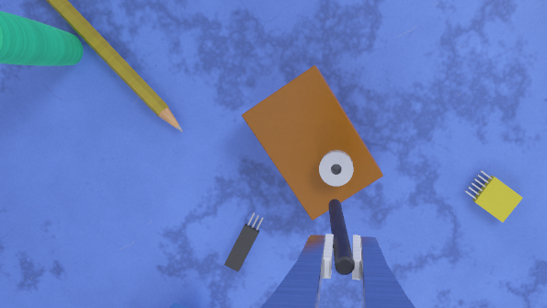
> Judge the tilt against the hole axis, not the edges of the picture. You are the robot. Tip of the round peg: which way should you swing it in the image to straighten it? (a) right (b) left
a
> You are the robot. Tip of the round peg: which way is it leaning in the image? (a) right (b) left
b
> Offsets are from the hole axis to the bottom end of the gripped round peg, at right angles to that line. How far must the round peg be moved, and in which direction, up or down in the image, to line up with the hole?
2 mm up
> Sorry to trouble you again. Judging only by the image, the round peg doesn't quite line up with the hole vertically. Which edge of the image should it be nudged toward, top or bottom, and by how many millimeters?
Top, 2 mm
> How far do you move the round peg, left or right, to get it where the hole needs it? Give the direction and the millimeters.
1 mm left
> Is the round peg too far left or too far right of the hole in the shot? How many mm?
Right, 1 mm
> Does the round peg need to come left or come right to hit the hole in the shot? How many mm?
Left, 1 mm
